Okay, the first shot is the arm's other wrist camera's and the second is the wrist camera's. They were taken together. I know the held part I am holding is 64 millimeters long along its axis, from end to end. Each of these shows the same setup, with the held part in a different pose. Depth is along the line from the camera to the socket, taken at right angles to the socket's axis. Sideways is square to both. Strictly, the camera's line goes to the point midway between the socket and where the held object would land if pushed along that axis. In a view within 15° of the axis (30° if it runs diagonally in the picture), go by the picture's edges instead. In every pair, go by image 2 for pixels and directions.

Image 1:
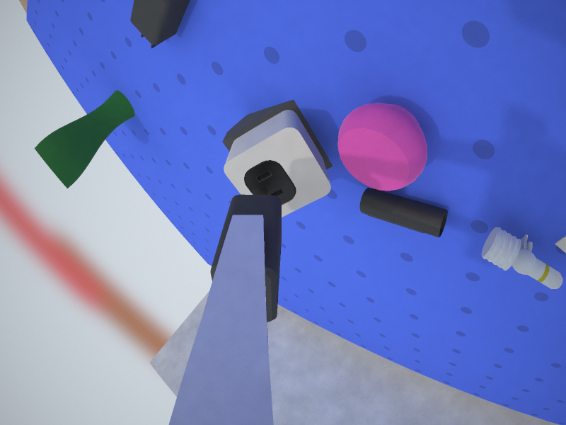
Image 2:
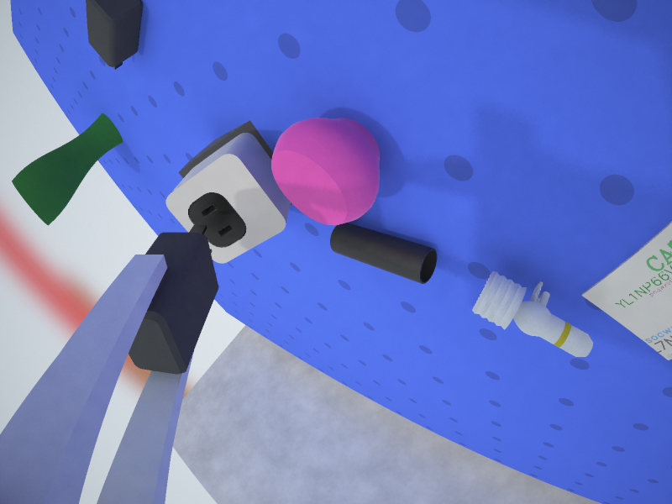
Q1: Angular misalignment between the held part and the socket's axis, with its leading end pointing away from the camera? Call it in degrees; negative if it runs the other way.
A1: -2
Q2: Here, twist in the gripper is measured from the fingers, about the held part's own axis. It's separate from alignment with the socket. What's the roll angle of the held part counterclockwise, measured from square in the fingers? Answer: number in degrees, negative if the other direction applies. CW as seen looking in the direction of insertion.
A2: 0
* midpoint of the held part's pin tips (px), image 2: (203, 238)
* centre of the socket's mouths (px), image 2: (216, 221)
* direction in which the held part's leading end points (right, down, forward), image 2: [0.03, -0.58, 0.82]

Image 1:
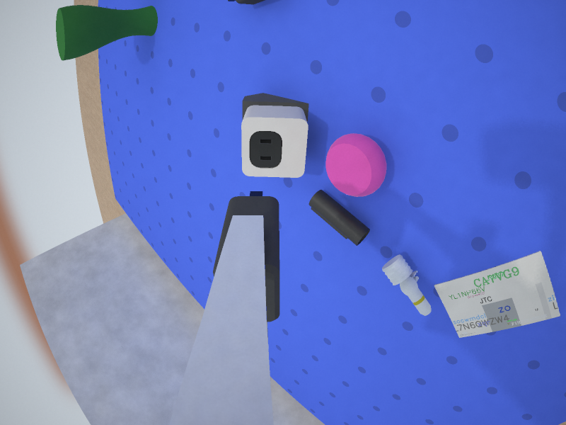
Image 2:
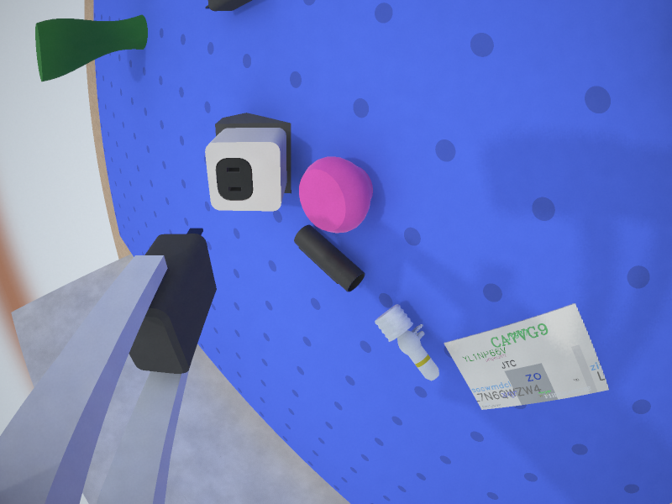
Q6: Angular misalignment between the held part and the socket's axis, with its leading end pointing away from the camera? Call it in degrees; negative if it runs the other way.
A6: 0
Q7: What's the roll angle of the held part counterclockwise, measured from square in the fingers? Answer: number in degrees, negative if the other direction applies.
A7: 0
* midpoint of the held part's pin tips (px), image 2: (199, 241)
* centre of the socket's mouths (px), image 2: (234, 179)
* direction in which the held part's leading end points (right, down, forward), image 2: [-0.02, -0.55, 0.83]

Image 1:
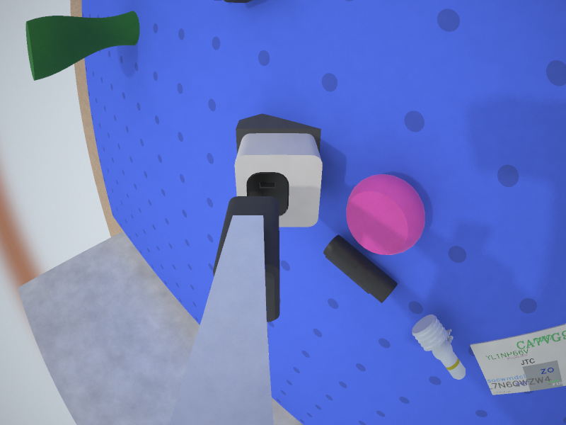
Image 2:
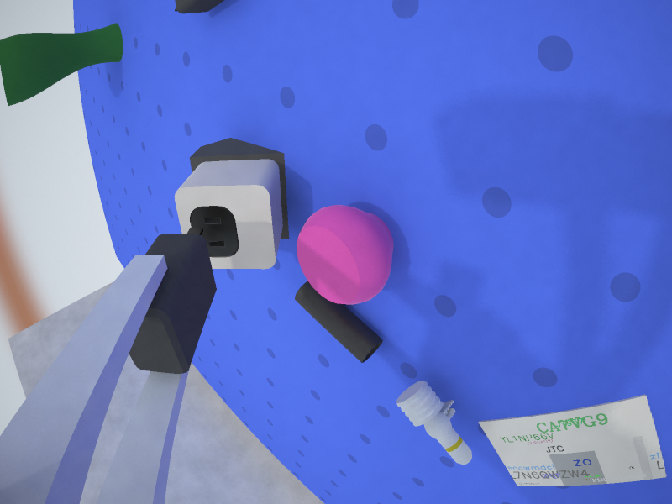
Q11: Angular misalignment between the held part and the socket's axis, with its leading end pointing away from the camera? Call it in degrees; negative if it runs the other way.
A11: 0
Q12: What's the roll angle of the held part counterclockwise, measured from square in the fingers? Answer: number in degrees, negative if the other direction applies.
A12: 0
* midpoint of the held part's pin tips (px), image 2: (199, 241)
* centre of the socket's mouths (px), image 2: (214, 232)
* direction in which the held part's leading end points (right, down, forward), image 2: [-0.02, -0.55, 0.83]
